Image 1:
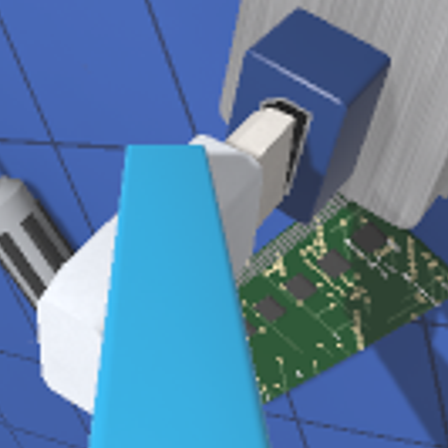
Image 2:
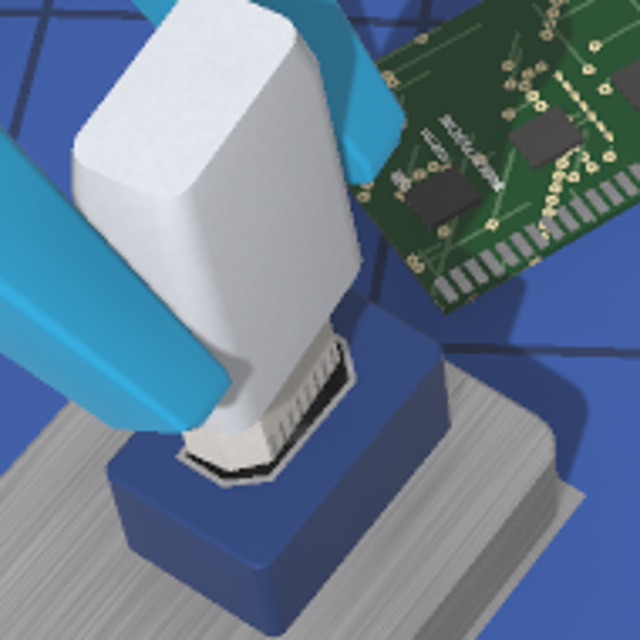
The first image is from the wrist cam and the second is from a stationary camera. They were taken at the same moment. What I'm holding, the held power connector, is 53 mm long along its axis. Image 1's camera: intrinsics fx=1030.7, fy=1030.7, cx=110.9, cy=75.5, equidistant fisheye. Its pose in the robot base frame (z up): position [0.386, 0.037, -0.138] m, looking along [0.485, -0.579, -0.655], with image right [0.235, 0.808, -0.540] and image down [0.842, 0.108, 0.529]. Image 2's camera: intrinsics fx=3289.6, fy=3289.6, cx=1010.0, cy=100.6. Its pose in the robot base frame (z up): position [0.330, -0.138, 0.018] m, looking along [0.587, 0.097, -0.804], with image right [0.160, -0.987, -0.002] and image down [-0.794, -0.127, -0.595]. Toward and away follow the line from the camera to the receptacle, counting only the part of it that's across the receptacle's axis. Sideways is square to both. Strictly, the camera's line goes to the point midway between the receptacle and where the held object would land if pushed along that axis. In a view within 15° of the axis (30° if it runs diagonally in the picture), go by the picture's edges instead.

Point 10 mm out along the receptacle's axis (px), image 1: (244, 174)
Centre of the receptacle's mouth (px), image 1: (277, 142)
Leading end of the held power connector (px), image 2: (272, 396)
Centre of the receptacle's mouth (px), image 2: (276, 407)
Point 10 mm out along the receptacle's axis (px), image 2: (266, 358)
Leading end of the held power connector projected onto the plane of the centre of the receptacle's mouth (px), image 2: (275, 408)
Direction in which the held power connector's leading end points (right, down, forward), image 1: [0.59, -0.49, 0.64]
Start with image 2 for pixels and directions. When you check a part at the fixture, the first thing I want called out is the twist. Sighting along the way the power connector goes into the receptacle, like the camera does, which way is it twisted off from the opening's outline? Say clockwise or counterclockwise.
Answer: counterclockwise
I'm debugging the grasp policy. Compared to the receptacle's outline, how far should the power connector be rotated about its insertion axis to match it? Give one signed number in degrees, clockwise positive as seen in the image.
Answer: 6°
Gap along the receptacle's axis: 0.25 cm
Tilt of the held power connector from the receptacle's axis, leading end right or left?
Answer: Right
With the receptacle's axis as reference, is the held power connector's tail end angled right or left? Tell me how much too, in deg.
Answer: 2° left
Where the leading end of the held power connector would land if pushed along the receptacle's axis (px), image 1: (277, 142)
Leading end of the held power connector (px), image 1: (269, 149)
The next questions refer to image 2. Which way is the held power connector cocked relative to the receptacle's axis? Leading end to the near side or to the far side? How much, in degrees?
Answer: 1° to the near side
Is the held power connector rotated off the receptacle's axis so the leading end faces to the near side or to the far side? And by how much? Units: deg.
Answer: 1° to the near side
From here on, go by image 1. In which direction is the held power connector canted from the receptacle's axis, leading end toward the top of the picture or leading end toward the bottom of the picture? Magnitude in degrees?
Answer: 2° up
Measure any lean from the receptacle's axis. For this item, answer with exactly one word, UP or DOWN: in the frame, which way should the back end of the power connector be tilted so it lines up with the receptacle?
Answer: UP
